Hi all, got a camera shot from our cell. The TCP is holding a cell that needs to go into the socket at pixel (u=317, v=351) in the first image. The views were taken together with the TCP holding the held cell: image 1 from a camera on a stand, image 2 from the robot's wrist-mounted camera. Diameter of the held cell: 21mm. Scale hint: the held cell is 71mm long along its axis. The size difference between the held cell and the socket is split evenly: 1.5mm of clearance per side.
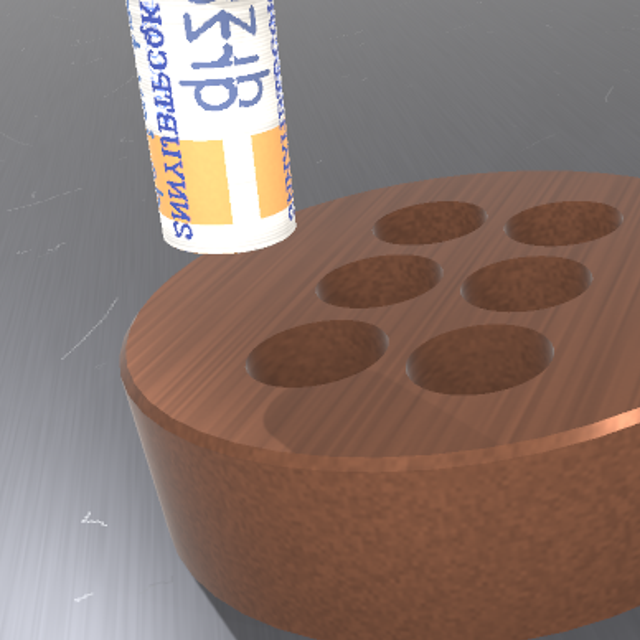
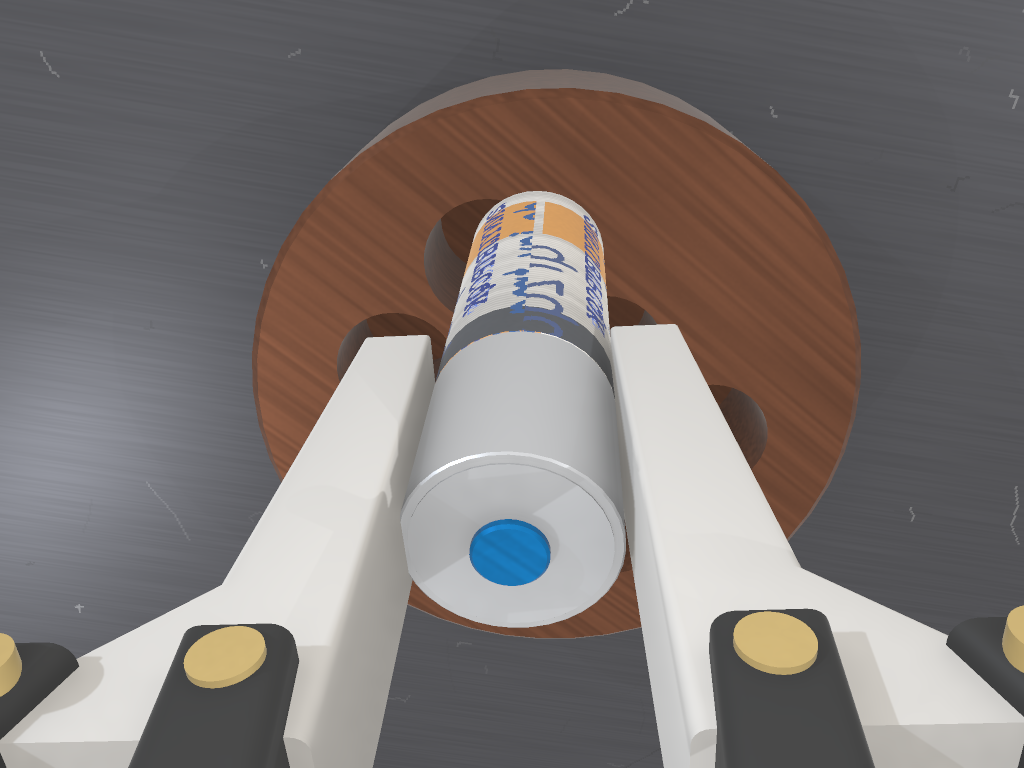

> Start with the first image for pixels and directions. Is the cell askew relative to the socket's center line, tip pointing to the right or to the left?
left
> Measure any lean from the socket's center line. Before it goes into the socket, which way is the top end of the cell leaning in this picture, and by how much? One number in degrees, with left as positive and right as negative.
-6°
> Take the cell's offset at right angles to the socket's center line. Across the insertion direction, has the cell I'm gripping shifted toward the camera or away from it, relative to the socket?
It has shifted away from the camera.
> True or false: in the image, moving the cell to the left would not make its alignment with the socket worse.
False
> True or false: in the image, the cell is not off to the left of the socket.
False
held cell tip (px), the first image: (230, 231)
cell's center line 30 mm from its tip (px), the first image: (206, 43)
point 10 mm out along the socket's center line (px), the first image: (305, 297)
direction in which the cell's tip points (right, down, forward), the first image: [0.00, 0.87, 0.48]
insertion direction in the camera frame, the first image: [0.10, 0.86, 0.49]
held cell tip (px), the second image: (537, 253)
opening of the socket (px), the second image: (488, 263)
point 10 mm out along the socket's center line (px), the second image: (485, 280)
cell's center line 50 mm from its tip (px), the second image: (521, 426)
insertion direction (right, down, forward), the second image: [0.03, -0.43, 0.90]
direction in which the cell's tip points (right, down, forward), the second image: [0.06, -0.51, 0.86]
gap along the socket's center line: 20.7 mm
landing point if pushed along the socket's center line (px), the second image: (537, 220)
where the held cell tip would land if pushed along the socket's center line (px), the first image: (257, 344)
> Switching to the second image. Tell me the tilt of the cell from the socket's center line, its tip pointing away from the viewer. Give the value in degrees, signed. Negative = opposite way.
-6
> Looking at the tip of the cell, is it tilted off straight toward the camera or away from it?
Toward
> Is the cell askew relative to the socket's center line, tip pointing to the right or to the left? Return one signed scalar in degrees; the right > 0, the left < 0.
1
